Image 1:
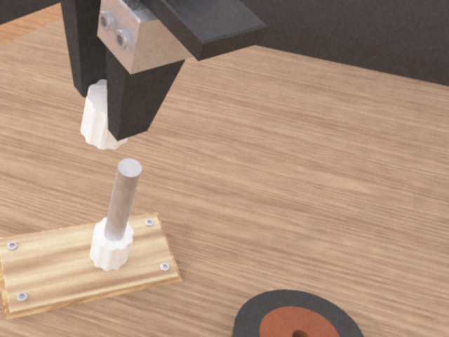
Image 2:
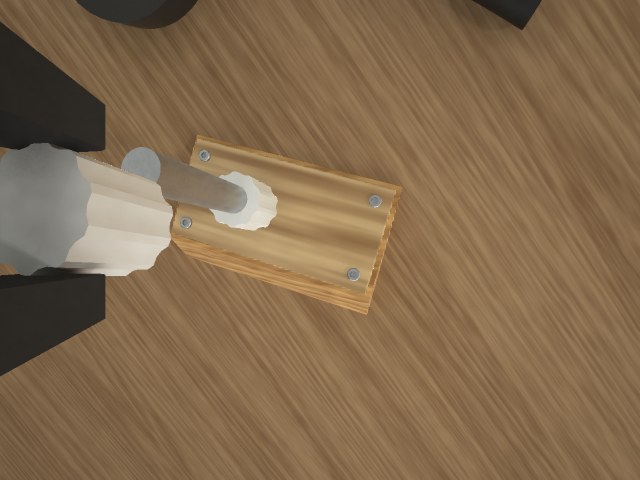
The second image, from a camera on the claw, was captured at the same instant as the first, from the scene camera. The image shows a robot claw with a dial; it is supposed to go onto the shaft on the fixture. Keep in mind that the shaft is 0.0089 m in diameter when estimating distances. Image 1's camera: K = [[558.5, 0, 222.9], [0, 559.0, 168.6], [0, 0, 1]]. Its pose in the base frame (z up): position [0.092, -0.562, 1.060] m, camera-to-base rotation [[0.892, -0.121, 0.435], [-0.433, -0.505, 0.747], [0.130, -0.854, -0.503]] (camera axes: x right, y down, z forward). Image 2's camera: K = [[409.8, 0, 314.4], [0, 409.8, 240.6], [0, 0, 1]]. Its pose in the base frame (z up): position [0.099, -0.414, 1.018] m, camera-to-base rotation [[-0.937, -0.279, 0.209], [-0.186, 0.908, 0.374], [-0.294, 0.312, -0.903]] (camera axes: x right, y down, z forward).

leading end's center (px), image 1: x=104, y=131
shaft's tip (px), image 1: x=129, y=167
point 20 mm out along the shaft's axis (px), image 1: x=138, y=131
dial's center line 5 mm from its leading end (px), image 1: x=107, y=122
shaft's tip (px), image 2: x=140, y=169
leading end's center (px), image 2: x=127, y=224
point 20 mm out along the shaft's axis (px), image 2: x=57, y=143
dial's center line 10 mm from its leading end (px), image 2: x=82, y=216
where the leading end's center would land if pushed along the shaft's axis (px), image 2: x=163, y=228
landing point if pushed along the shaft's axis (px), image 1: x=101, y=150
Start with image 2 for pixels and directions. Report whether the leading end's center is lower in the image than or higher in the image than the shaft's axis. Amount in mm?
10.3 mm lower
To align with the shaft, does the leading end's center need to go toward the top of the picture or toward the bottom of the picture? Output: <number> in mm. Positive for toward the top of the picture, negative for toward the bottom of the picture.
10.3
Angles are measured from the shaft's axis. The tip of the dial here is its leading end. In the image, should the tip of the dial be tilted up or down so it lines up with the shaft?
up
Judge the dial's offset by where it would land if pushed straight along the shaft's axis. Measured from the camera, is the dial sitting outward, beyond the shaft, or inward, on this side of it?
Inward
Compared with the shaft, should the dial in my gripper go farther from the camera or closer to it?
It should go farther from the camera.
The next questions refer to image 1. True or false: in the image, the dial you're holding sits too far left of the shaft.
True
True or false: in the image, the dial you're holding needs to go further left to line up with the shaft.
False
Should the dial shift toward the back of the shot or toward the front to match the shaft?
Toward the front
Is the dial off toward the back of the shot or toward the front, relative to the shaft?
Toward the back
